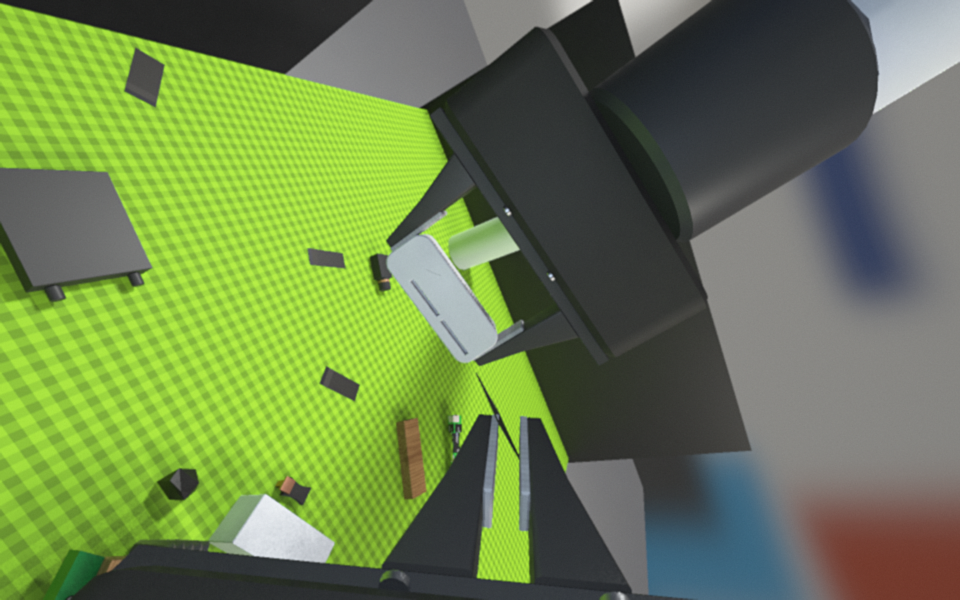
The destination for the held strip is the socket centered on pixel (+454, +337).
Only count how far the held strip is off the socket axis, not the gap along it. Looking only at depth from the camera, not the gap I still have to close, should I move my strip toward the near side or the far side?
Toward the near side.
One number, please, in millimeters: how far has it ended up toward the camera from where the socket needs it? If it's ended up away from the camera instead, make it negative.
-14.0 mm
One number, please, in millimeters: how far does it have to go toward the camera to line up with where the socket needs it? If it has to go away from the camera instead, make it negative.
+14.0 mm
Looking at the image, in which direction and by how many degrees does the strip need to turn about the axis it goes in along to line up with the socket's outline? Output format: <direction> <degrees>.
counterclockwise 7
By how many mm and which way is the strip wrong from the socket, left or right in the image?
15.0 mm right
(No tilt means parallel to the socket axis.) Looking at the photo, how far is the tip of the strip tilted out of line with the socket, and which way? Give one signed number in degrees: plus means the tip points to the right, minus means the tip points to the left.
-7°
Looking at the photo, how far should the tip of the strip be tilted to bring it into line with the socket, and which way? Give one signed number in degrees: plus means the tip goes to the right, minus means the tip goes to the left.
7°
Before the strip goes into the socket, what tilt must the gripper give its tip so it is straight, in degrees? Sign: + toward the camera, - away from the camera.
+5°
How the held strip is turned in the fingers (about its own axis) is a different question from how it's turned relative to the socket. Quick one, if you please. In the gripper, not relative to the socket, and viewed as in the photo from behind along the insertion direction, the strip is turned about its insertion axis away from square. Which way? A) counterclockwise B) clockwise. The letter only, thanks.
A
